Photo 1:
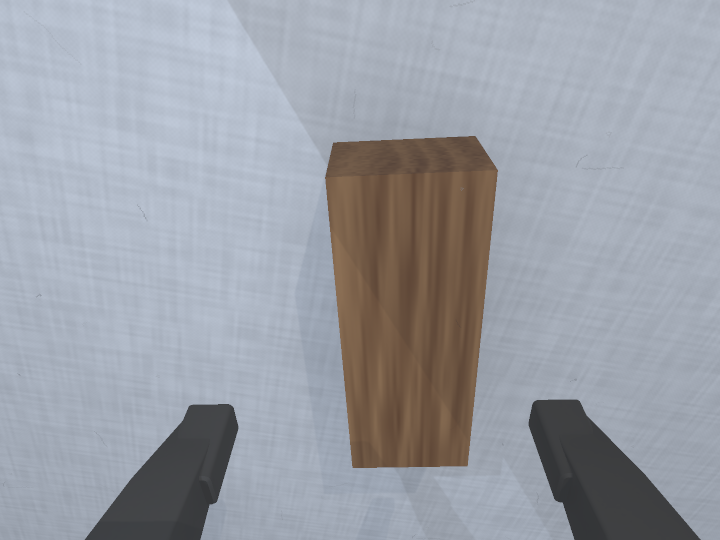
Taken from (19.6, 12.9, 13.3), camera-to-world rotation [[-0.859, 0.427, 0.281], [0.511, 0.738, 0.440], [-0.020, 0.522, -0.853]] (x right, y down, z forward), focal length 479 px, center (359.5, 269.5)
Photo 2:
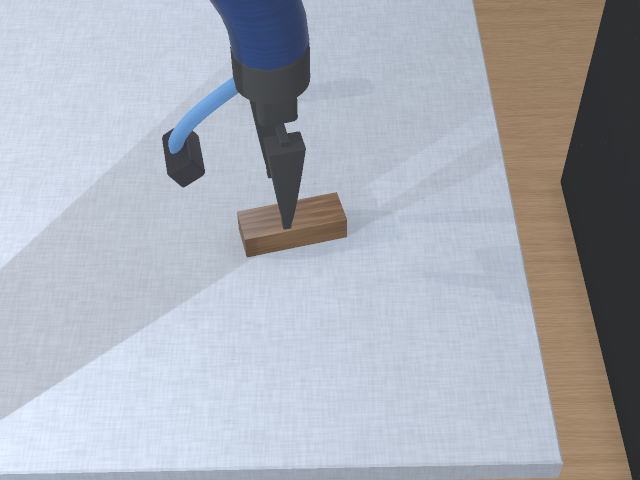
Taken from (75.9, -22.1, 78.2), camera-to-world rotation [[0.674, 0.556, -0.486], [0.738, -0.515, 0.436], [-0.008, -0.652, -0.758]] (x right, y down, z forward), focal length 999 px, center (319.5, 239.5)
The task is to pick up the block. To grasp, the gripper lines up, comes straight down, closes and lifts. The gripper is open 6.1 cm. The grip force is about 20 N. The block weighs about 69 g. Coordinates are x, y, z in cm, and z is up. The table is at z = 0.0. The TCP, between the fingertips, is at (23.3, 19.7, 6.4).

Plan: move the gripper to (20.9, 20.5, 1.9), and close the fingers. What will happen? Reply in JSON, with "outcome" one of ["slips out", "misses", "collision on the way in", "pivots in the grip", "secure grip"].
{"outcome": "collision on the way in"}
